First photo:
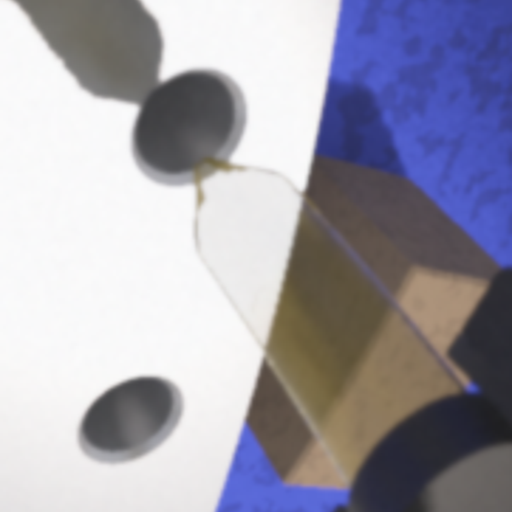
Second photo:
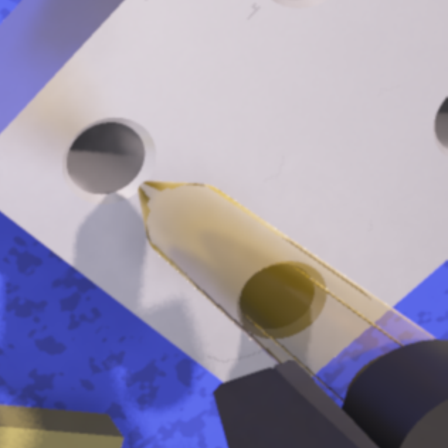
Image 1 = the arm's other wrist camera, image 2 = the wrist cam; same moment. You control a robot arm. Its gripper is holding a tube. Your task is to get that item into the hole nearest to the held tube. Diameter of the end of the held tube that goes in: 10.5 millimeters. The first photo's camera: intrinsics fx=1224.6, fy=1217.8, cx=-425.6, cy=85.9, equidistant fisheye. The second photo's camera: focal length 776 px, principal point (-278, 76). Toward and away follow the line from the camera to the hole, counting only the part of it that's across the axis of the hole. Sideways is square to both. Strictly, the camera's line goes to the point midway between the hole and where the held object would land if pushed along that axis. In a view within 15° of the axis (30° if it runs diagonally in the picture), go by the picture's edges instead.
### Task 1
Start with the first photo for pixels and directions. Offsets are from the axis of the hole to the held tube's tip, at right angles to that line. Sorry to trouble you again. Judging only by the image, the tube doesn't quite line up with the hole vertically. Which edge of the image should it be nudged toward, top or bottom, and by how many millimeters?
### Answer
Top, 1 mm
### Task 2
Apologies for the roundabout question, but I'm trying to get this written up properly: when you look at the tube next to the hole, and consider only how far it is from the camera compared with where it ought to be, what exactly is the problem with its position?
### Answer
It's too close to the camera
